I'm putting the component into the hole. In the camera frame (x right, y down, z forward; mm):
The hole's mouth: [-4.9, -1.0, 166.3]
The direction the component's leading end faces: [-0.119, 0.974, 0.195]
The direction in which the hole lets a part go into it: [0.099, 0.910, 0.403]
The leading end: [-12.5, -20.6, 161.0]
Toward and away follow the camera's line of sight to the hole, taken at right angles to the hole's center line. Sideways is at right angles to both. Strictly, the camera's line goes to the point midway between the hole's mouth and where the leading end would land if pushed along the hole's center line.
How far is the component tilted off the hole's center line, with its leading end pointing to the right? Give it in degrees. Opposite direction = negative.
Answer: -13.5
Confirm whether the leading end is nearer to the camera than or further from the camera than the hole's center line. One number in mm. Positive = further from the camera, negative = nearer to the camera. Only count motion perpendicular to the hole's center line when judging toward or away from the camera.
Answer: 3.6
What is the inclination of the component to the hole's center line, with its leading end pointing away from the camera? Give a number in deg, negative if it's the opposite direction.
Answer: -11.6
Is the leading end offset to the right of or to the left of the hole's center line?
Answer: Left
